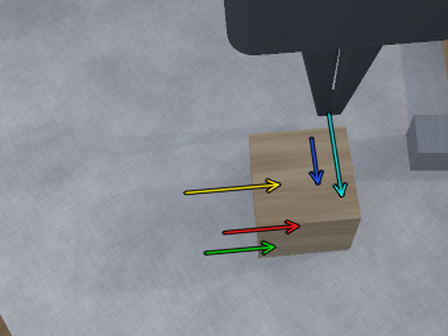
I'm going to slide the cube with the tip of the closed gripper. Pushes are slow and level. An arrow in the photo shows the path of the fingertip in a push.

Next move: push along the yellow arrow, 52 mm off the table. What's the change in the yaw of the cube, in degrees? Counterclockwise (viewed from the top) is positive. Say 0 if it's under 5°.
0
